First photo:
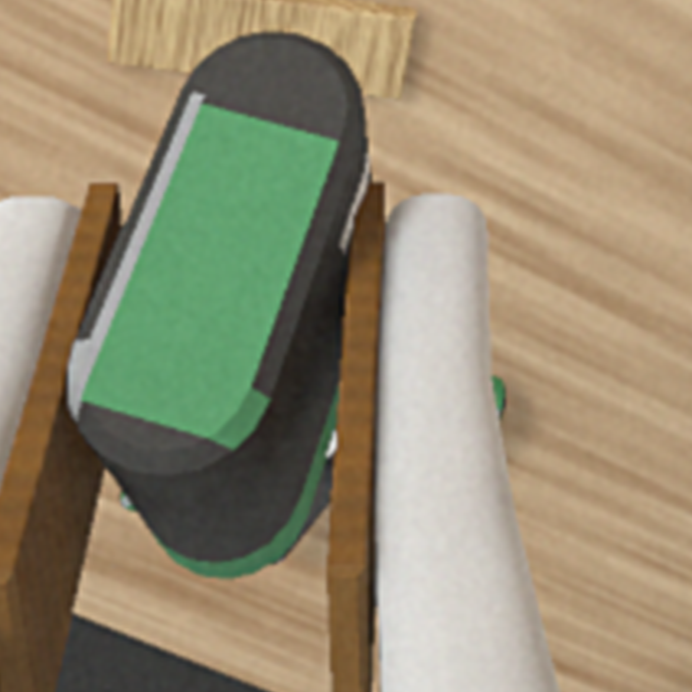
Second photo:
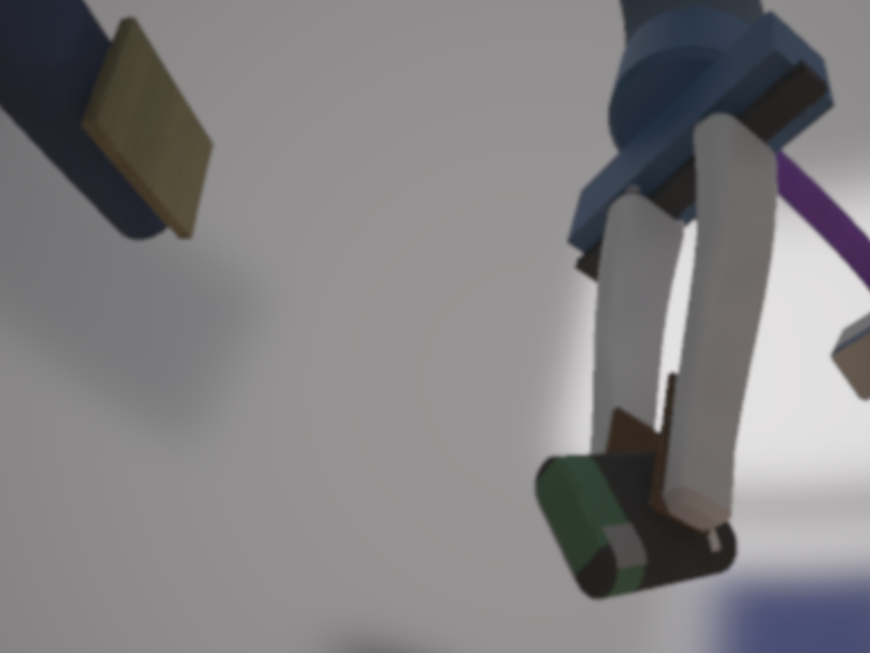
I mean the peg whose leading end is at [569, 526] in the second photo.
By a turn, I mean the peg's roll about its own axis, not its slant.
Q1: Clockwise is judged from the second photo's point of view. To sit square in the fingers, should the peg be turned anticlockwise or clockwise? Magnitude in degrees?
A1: Clockwise, 17 degrees
